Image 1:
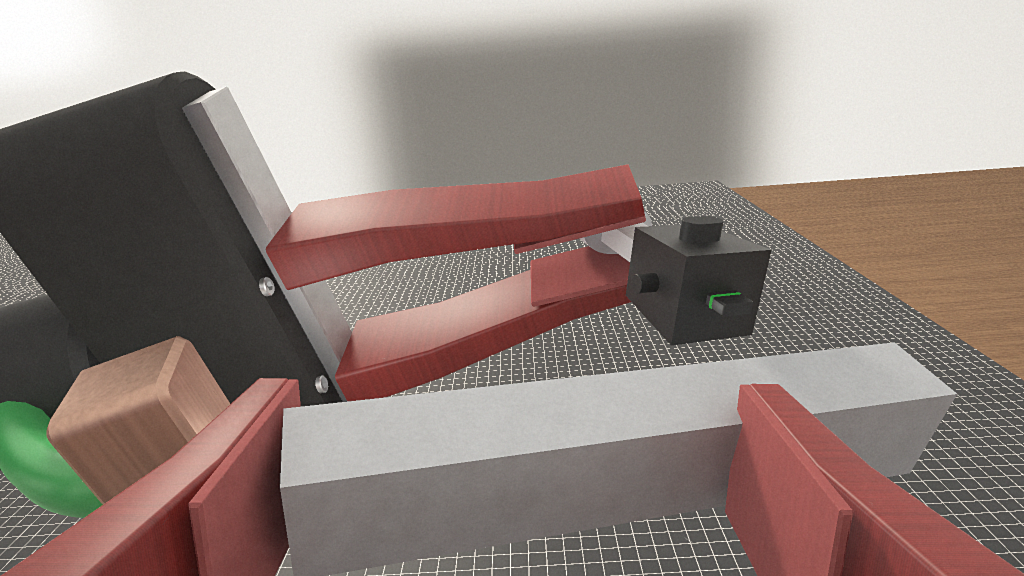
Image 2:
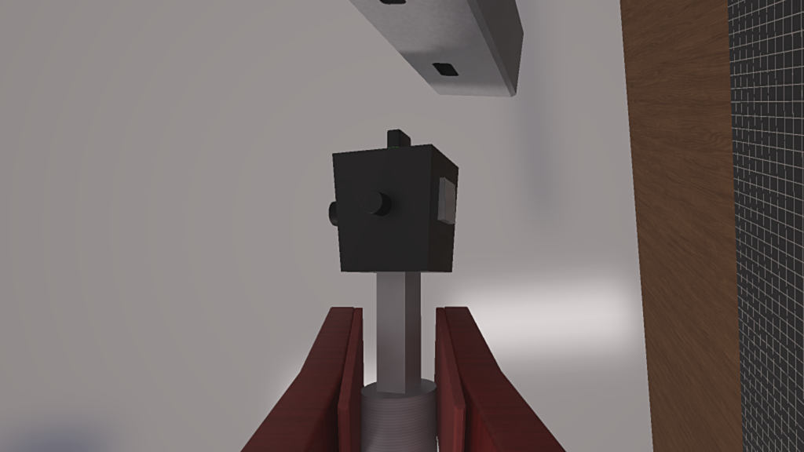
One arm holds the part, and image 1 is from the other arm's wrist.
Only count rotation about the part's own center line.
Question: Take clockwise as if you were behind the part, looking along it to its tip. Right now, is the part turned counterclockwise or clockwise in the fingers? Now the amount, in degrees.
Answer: Counterclockwise, 21 deg
